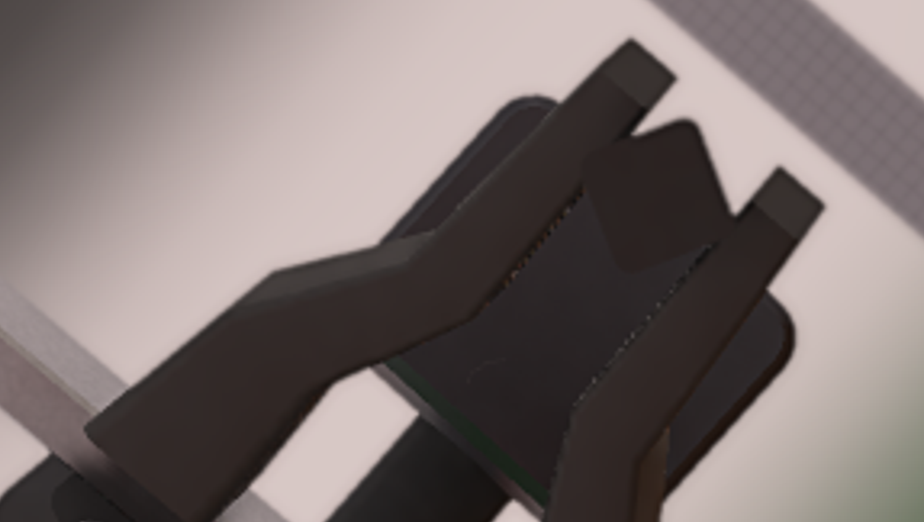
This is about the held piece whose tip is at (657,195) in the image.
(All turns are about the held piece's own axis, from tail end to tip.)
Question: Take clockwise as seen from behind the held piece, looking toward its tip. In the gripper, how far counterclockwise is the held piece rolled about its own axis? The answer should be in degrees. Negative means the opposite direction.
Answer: +28
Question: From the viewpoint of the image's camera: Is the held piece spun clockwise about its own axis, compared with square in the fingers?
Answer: Yes
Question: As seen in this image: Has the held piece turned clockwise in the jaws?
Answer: Yes
